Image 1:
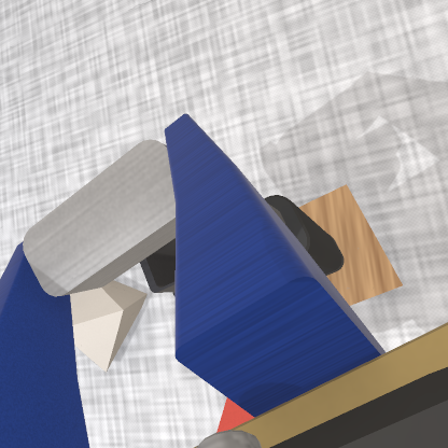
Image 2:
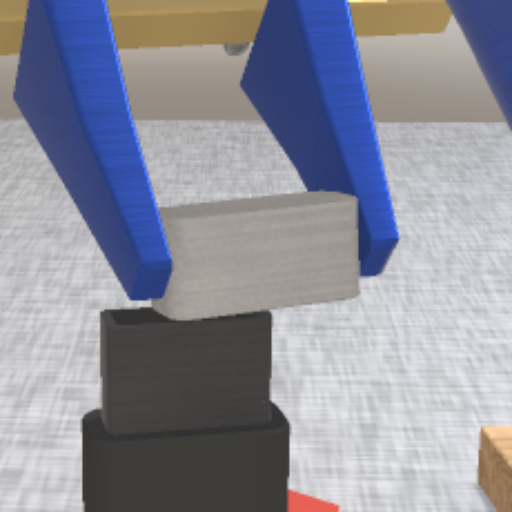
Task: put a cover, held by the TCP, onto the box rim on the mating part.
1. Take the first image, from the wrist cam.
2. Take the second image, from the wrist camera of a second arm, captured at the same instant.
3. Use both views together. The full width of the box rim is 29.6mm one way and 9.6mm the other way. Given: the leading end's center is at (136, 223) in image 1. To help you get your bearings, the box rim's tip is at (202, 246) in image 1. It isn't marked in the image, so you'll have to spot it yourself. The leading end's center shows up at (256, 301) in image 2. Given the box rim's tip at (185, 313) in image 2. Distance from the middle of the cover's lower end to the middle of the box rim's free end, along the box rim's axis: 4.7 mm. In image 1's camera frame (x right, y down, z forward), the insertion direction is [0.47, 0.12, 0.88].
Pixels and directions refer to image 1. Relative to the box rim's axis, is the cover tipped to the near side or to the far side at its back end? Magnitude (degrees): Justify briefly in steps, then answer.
If it were straight, the cover would be seen about 28° from end-on
It's seen about 23° from end-on
Its back end leans 28 - 23 = 5° to the near side, so its leading end points to the far side
Answer: near side, 5°
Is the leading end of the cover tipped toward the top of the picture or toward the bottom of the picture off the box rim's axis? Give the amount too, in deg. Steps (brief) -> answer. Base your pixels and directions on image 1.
Leading end at (136, 223)
10 mm back along its center line: (116, 222)
If it were straight, that would be at (113, 217)
The difference has a component of 3.4 px toward the bottom of the picture
At about 5.13 px/mm, that's 3.4 / 5.13 = 0.7 mm
Its back end leans asin(0.7 / 10) = 4° that way, so its leading end points toward the top of the picture
Answer: up, 4°
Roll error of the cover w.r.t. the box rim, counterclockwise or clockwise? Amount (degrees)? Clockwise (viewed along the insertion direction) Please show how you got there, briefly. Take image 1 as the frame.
Across its leading end, its midline runs from (119, 195) to (154, 252)
Matched to the box rim, that would run from (123, 193) to (150, 254)
So it's rolled about 8° counterclockwise
Answer: counterclockwise, 8°
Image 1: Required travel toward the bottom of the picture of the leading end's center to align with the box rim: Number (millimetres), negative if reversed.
1.5
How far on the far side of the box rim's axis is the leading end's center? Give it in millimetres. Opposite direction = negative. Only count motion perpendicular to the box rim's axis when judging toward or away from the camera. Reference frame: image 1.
13.9
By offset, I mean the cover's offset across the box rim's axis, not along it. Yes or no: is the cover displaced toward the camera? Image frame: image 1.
No
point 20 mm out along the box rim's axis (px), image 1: (163, 237)
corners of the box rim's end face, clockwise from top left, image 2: (98, 310), (259, 300), (274, 317), (107, 327)
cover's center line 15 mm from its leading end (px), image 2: (251, 214)
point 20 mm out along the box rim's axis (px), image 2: (186, 203)
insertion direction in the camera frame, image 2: [0.01, 0.97, 0.26]
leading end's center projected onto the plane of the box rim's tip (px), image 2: (255, 327)
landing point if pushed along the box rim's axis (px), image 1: (146, 225)
